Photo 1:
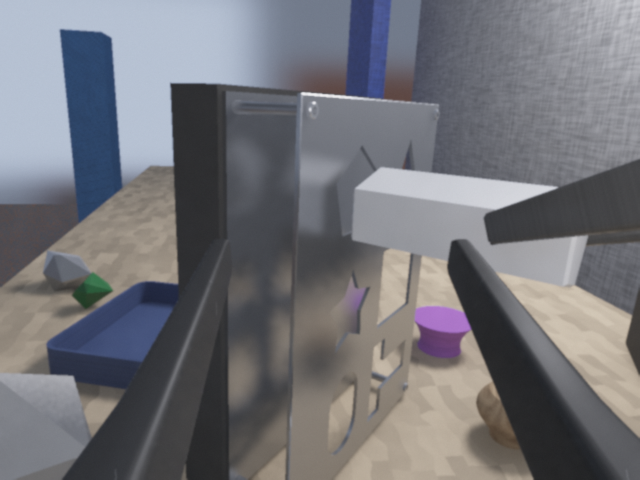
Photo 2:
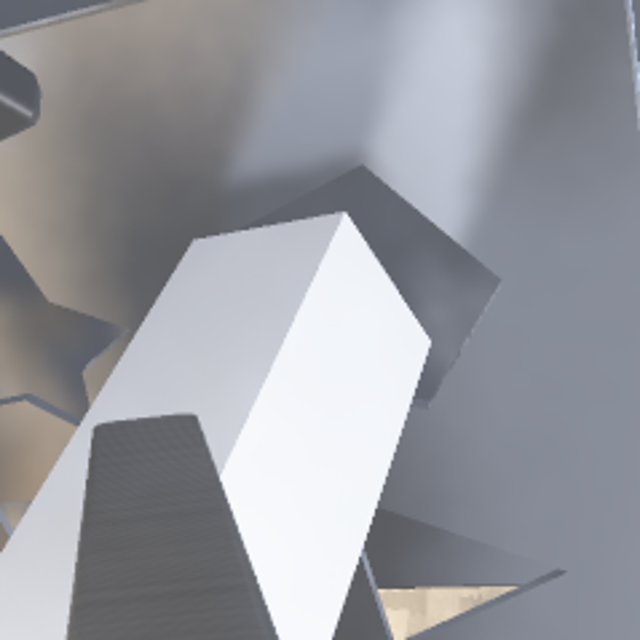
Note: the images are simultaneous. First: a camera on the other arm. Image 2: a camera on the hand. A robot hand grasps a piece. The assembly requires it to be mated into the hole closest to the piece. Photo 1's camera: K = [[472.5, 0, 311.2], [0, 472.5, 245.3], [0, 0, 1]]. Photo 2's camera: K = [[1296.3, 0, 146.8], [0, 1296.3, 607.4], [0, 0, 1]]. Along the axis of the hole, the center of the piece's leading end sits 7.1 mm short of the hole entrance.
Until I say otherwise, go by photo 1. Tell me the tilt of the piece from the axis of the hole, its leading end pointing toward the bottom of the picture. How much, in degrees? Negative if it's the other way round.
0
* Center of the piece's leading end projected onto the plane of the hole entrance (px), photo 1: (355, 206)
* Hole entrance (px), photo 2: (352, 301)
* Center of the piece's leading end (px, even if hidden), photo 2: (300, 319)
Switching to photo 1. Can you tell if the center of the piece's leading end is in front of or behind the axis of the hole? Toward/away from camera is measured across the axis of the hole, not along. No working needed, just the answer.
In front
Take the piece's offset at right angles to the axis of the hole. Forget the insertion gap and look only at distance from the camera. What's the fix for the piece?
Move it away from the camera.
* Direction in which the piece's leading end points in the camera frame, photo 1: [-0.80, -0.19, 0.57]
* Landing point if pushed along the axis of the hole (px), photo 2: (312, 289)
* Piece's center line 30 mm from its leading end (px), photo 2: (238, 451)
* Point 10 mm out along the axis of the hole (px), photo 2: (336, 344)
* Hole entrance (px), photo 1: (358, 193)
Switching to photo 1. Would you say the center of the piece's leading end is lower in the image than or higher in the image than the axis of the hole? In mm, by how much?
Lower, 5.5 mm
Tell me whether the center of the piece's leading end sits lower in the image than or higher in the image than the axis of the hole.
Lower
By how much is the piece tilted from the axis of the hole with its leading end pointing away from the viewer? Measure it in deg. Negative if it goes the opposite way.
4
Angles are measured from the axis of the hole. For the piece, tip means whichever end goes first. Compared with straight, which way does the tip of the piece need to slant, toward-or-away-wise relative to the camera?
Toward the camera
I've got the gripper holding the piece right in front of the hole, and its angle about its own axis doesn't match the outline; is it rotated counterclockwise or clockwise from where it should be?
It's rotated 17° clockwise from where it should be.
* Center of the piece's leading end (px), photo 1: (369, 208)
